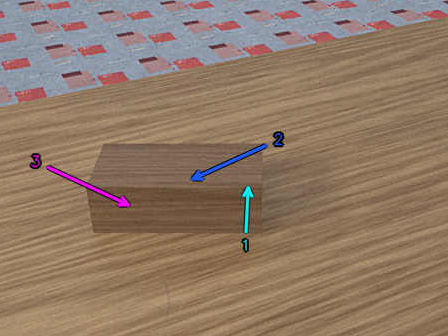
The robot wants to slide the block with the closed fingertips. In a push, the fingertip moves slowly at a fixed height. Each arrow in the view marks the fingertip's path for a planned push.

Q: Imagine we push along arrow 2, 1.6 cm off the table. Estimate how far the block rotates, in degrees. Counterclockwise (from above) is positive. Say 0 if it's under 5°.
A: -24
